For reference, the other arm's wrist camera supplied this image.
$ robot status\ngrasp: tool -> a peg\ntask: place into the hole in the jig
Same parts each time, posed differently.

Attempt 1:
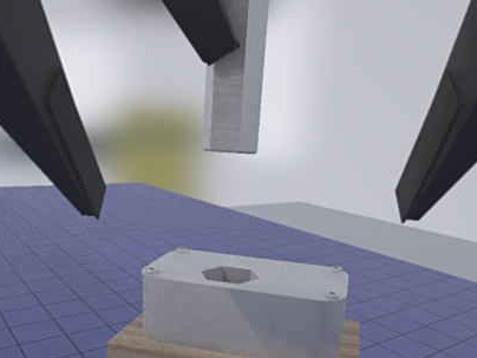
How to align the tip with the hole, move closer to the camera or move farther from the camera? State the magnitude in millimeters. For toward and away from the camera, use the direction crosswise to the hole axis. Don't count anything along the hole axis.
1.1 mm closer
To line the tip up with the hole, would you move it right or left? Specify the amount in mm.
2.7 mm right
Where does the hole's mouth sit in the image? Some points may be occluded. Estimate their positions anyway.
[230, 273]

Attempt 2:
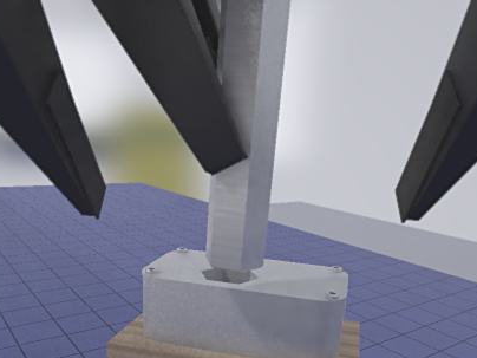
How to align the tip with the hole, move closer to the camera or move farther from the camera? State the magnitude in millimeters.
25.0 mm farther
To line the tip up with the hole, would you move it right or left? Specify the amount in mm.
1.2 mm left
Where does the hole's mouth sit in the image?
[230, 273]

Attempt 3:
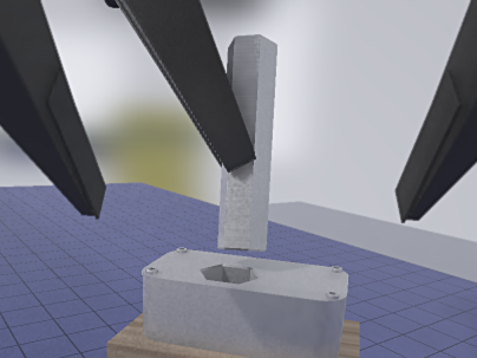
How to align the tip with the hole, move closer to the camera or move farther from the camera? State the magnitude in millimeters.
10.6 mm closer
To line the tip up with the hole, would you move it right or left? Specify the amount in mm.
4.3 mm left
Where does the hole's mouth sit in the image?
[230, 273]

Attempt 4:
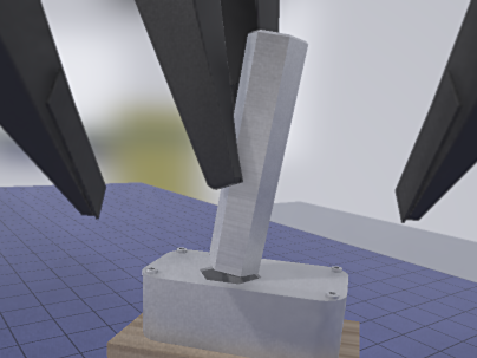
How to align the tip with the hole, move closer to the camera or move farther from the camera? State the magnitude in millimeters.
0.2 mm farther
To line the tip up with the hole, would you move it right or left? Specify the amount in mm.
1.0 mm left
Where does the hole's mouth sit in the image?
[230, 273]

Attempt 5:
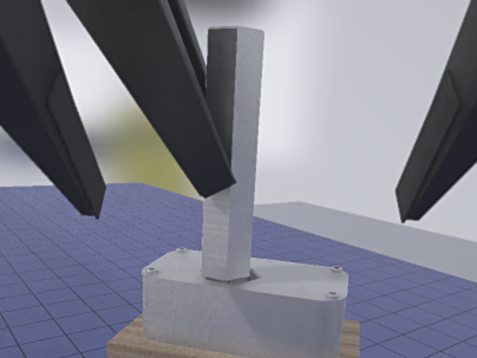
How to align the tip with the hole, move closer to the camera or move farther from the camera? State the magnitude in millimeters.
5.8 mm farther
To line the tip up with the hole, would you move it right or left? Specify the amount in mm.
2.2 mm right
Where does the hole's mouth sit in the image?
[230, 273]

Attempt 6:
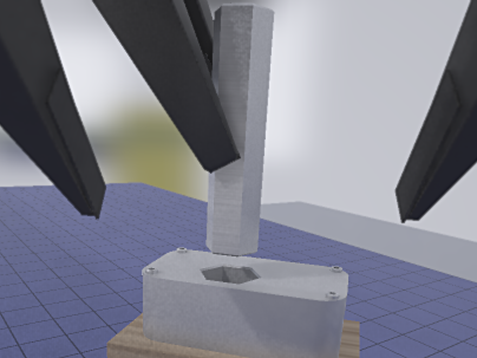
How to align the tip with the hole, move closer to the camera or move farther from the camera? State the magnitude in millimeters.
0.0 mm
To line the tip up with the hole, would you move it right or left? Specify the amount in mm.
0.0 mm
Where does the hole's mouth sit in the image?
[230, 273]

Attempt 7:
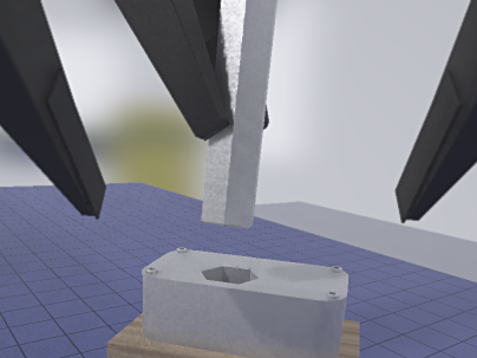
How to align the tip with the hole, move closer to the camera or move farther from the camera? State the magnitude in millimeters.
7.2 mm farther
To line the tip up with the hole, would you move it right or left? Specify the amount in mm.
2.1 mm right
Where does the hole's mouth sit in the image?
[230, 273]

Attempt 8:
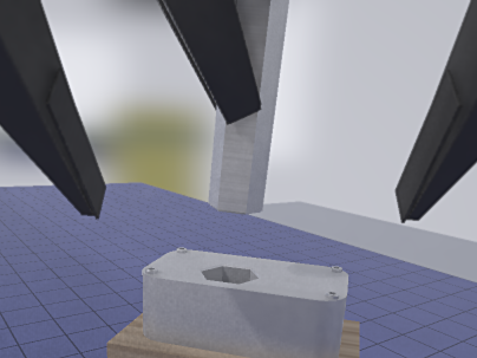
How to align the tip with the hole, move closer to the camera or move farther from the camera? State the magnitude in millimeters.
2.1 mm farther
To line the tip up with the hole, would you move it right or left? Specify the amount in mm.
0.6 mm left
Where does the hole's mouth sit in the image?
[230, 273]
